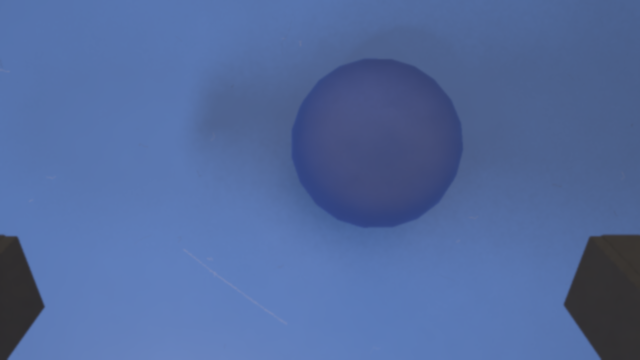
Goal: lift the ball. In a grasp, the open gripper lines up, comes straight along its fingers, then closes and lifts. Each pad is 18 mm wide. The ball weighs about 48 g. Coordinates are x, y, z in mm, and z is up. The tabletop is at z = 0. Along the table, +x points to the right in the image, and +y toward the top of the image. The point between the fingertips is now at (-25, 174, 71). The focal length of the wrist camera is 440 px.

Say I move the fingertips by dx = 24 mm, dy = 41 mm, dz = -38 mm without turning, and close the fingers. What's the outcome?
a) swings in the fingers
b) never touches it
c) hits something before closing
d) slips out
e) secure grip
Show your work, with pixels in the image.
Open fingertips: (209, 133) and (564, 135)
Their height above the table: 33 mm
Way in: clear.
The fingers overlap it by 23 mm from their tips.
Width at the pads: 52 mm
Once gripped, the pads press on it about 15° from head-on.
Weight: about 48 g
Center of mass: (374, 144)
The pads can hold that.
Answer: e

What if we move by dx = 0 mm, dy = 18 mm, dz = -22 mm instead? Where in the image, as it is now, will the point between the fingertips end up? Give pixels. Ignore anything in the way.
(308, 198)

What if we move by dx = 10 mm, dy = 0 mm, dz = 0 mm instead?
(359, 271)

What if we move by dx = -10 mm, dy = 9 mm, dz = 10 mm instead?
(252, 220)

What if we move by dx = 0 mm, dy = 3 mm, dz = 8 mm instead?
(308, 253)
